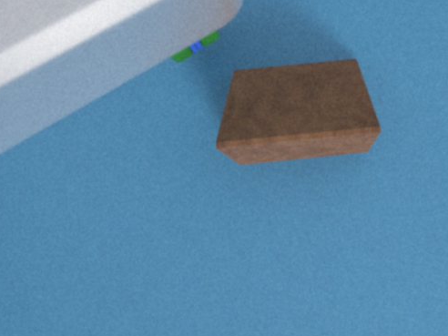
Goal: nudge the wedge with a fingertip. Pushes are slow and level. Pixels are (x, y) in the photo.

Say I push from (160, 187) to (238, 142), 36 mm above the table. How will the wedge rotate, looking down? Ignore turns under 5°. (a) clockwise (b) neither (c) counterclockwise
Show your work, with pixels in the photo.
In the photo, it goes mostly right.
The center of mass is at (299, 116). Projected to the push's height, it's at (296, 104).
The push's line passes through the center of mass.
Pushing right, through the center of mass, slides it with almost no turn.
Answer: b
